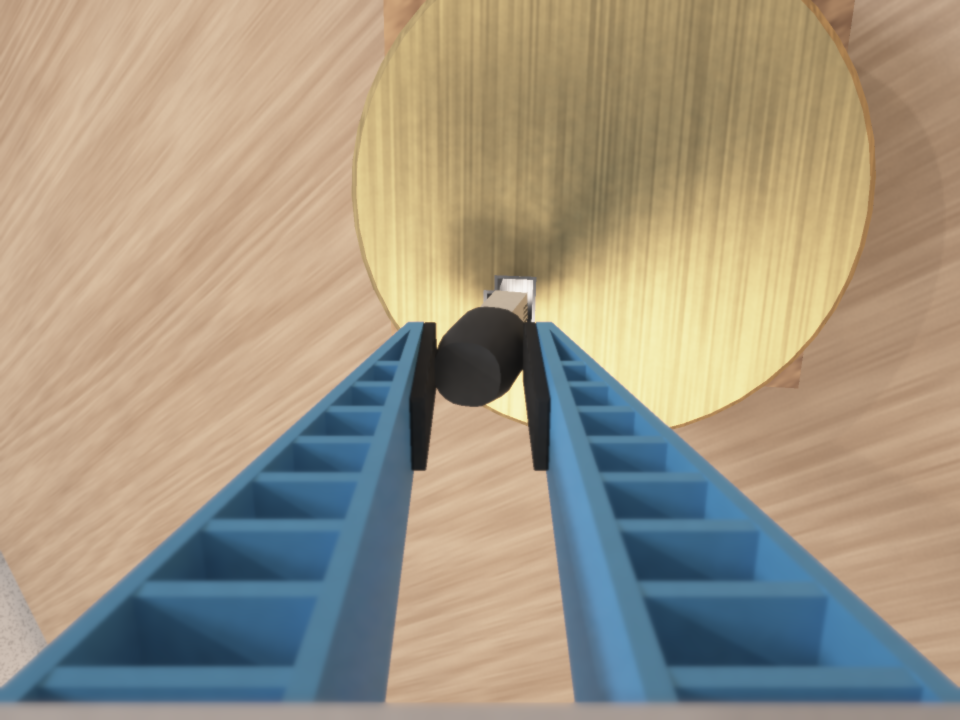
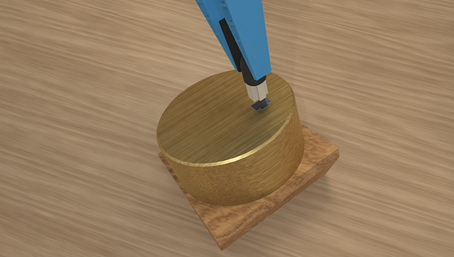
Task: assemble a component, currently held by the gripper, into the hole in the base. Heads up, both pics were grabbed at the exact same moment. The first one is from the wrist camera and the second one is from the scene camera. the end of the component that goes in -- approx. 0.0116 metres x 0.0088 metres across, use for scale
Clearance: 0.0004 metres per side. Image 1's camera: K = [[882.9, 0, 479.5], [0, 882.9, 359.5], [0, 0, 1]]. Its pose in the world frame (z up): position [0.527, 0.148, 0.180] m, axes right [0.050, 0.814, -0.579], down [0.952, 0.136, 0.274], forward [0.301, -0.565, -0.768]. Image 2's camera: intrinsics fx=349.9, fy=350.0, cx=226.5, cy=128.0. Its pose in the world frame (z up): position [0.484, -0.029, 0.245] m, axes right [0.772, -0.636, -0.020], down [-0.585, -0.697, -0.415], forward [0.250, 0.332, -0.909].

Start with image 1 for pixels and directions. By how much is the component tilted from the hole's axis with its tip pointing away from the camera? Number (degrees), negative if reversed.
-2

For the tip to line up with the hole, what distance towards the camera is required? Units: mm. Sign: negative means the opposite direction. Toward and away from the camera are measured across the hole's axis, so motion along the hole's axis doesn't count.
0.2

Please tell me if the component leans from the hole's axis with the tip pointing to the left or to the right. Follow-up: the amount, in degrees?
Right, 8°

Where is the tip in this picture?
(511, 318)

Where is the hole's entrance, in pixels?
(514, 307)

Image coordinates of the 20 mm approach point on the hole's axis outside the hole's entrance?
(505, 338)

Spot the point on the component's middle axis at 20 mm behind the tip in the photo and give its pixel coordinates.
(486, 350)

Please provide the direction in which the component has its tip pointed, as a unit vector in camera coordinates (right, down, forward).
[0.26, -0.33, 0.91]

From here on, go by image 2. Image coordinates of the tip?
(258, 95)

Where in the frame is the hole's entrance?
(260, 103)

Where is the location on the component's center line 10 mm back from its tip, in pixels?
(256, 84)

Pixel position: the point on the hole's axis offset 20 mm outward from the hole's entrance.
(253, 80)

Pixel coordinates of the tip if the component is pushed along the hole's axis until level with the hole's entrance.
(260, 103)

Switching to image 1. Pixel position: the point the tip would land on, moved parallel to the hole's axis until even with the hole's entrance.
(514, 308)
